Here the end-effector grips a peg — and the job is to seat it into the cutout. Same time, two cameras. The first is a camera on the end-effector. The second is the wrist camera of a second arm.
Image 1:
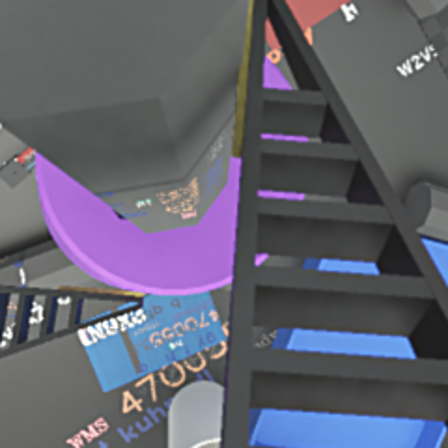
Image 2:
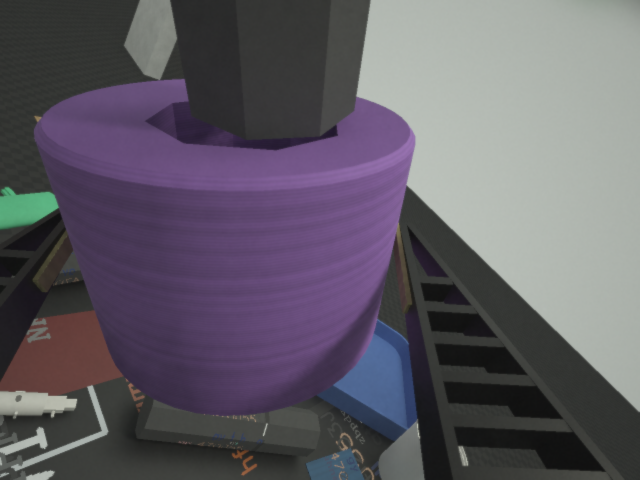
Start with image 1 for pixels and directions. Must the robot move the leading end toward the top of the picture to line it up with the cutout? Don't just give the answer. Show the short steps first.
Leading end at [164, 168], cutout at [157, 152]
Gap along the axis ≈ 3.8 mm
Pushed straight in, it lands at [162, 170]
Its miss has a component of 17.5 px toward the bottom of the picture
Scale that way ≈ 3.77 px/mm
Offset = 17.5 / 3.77 = 4.6 mm
So: Yes
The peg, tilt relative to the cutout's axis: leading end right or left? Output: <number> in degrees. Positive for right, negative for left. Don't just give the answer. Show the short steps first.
Leading end at [164, 168]
50 mm back along its center line: [147, 127]
If it were straight, that would be at [203, 132]
The difference has a component of 55.5 px left
At about 5.08 px/mm, that's 55.5 / 5.08 = 10.9 mm
Its tail end leans asin(10.9 / 50) = 13° that way, so its leading end points right
So: 13
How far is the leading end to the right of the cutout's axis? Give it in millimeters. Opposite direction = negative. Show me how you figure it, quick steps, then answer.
Leading end at [164, 168], cutout at [157, 152]
Gap along the axis ≈ 3.8 mm
Pushed straight in, it lands at [162, 170]
Its miss has a component of 6.3 px right
Scale that way ≈ 3.73 px/mm
Offset = 6.3 / 3.73 = 1.7 mm
So: 1.7
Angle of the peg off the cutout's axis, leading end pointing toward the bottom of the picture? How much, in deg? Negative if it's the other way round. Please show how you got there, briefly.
Leading end at [164, 168]
50 mm back along its center line: [147, 127]
If it were straight, that would be at [203, 132]
The difference has a component of 3.1 px toward the top of the picture
At about 5.08 px/mm, that's 3.1 / 5.08 = 0.6 mm
Its tail end leans asin(0.6 / 50) = 1° that way, so its leading end points toward the bottom of the picture
So: 1
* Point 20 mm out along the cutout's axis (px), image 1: [168, 139]
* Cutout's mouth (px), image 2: [248, 118]
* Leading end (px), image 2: [272, 98]
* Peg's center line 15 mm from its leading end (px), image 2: [270, 14]
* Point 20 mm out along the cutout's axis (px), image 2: [245, 1]
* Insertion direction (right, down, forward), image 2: [-0.07, 0.84, 0.54]
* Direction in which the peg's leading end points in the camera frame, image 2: [-0.08, 0.70, 0.71]
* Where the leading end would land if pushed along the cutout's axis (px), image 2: [272, 117]
